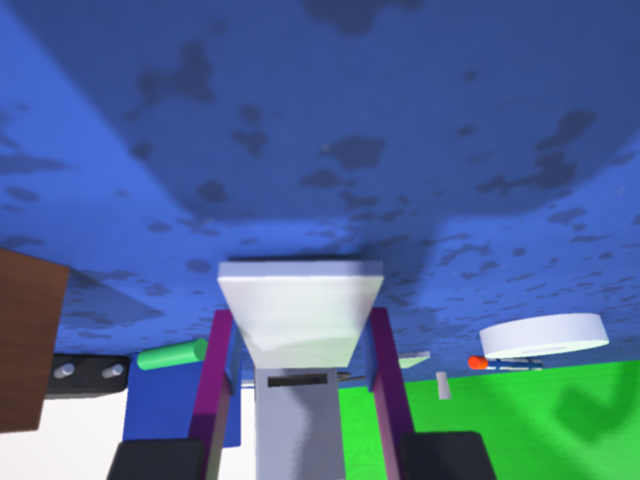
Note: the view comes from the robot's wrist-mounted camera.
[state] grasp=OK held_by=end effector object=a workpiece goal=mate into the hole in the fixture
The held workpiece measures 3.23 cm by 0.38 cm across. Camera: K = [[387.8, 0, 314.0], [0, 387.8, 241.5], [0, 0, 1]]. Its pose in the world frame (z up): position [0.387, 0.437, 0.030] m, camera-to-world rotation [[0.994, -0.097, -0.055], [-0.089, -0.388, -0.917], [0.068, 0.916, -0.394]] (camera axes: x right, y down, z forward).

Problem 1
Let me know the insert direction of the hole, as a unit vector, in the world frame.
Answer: [-0.23, -0.97, 0.00]

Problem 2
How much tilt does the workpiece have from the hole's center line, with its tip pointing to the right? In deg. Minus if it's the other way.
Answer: 7

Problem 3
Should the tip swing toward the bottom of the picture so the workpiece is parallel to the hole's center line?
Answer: No

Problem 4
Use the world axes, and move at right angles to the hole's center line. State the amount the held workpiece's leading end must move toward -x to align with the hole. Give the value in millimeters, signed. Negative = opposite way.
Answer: -7

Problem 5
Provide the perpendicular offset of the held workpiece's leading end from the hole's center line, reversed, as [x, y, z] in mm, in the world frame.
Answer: [7.4, -1.7, -0.1]

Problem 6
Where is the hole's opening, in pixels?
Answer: (297,380)

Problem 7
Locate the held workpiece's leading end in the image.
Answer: (301,362)

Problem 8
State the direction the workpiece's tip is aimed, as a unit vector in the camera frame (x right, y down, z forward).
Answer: [-0.03, 0.51, 0.86]

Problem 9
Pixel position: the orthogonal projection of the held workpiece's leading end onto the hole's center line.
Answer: (322,361)

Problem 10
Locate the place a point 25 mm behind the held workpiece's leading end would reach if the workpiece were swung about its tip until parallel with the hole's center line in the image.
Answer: (311,352)

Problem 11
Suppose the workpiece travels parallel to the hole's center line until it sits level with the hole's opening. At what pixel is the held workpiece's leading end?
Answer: (284,381)
